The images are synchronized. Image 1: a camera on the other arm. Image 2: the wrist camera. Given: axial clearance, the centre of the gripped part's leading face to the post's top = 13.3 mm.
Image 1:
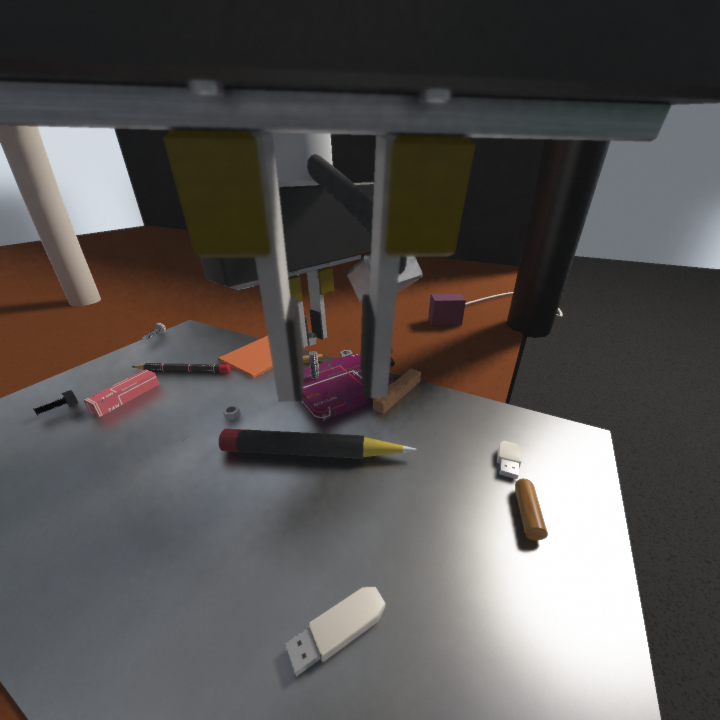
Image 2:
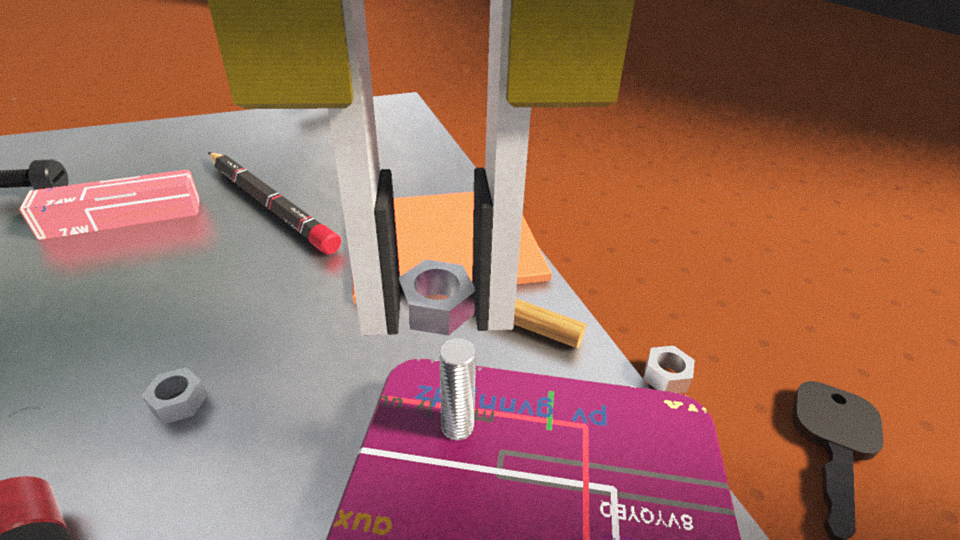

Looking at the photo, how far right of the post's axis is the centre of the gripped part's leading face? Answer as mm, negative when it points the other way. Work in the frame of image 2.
-4.2
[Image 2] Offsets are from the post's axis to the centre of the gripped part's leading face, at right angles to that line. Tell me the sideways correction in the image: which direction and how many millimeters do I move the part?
Right, 4.2 mm
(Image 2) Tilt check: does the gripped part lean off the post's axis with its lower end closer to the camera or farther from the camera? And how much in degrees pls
3 deg farther
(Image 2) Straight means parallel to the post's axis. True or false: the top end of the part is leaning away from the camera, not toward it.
False
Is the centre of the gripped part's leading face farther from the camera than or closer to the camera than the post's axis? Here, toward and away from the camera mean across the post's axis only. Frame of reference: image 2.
closer
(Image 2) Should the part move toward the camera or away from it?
away
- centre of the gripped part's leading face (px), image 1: [309, 342]
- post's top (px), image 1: [313, 352]
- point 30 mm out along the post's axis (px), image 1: [310, 323]
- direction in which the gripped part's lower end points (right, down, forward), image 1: [-0.06, 0.86, 0.50]
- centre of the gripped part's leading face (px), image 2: [436, 309]
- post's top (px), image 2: [457, 350]
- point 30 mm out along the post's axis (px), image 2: [457, 234]
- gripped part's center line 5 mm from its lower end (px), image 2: [436, 290]
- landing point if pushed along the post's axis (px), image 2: [437, 356]
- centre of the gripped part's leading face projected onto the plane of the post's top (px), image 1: [310, 354]
